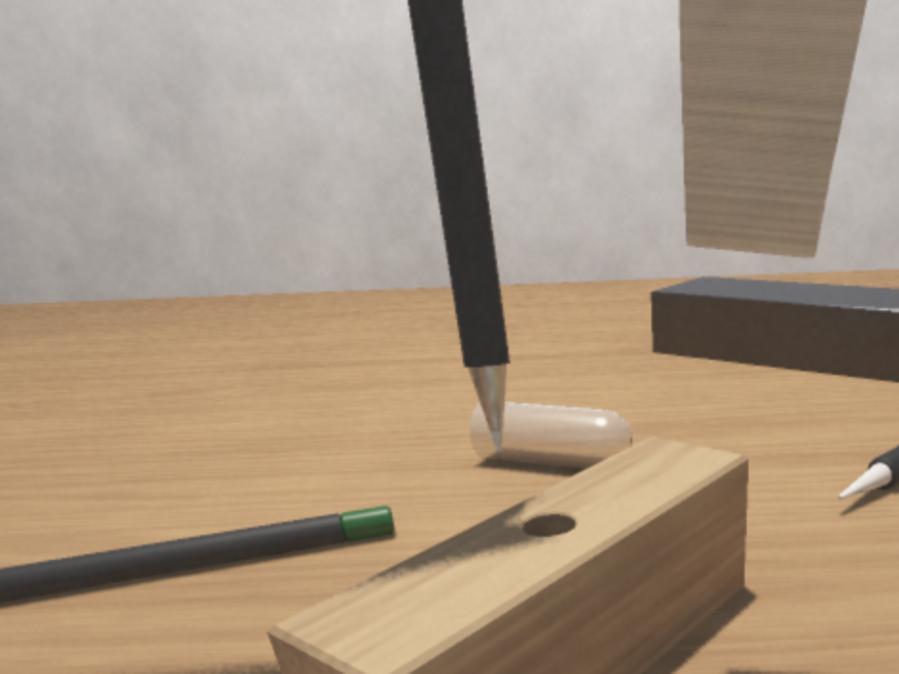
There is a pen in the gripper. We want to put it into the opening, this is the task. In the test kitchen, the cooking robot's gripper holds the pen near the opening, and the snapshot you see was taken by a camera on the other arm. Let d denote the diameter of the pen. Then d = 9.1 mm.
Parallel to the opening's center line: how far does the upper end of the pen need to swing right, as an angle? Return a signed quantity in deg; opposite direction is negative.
0

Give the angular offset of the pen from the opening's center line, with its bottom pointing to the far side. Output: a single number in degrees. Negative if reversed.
-9

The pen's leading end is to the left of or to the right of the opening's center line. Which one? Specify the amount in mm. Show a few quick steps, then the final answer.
Bottom at (499, 451), opening at (549, 523)
Gap along the axis ≈ 11.0 mm
Pushed straight in, it lands at (506, 500)
Its miss has a component of 39.2 px left
Scale that way ≈ 4.86 px/mm
Offset = 39.2 / 4.86 = 8.1 mm
=> 8.1 mm left

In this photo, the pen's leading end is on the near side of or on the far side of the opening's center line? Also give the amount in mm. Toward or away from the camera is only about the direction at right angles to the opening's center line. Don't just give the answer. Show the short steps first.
Bottom at (499, 451), opening at (549, 523)
Gap along the axis ≈ 11.0 mm
Pushed straight in, it lands at (506, 500)
Its miss has a component of 27.9 px to the far side
Scale that way ≈ 1.96 px/mm
Offset = 27.9 / 1.96 = 14.2 mm
=> 14.2 mm to the far side

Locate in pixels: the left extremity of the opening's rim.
(521, 526)

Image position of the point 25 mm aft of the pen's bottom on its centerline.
(481, 323)

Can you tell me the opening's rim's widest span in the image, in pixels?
54

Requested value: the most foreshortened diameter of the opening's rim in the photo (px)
23

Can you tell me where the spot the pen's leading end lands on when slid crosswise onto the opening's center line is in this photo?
(543, 472)

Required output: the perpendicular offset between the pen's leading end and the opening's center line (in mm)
16.4
